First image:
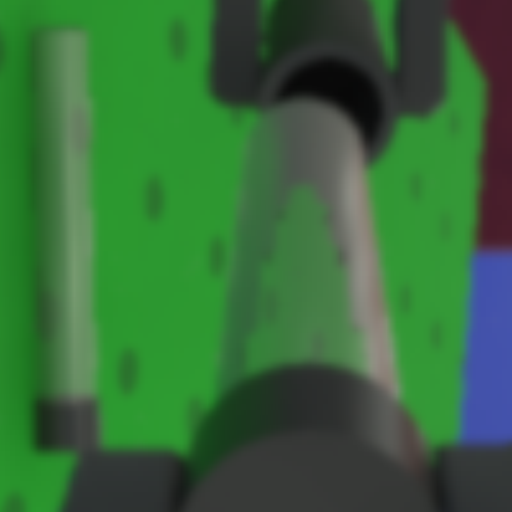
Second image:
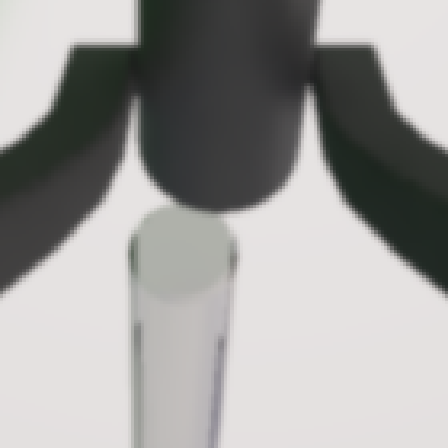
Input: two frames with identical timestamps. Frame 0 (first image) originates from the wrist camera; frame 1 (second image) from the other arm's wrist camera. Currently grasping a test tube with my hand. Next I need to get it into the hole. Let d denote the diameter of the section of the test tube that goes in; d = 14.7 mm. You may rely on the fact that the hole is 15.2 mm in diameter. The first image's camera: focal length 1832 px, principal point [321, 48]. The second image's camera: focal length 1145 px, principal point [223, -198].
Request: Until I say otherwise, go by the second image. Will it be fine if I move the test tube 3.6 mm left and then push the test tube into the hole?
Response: No. That move goes the wrong way. Move the test tube 3.6 mm right. Then guide it straight in.
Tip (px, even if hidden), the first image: [302, 156]
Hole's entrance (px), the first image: [328, 111]
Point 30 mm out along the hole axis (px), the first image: [332, 164]
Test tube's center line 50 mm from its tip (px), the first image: [304, 279]
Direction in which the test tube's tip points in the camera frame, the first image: [-0.01, -0.18, 0.98]
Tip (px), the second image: [183, 247]
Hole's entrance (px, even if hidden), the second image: [218, 140]
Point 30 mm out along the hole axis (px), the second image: [209, 271]
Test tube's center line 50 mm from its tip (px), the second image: [176, 413]
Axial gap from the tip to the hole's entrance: 25.0 mm
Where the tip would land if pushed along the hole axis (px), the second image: [188, 135]
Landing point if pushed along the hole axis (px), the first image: [302, 113]
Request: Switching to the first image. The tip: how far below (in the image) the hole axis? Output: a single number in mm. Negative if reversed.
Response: 0.2
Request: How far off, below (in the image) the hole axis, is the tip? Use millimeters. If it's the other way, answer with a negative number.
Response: 0.2
